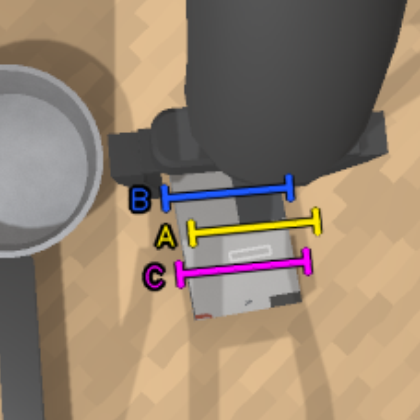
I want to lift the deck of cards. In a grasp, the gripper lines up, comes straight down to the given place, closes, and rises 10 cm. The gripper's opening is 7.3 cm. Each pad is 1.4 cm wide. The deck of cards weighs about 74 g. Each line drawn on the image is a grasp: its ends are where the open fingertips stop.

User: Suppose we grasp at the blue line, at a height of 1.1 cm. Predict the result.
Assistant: It's held firmly, and lifts cleanly.
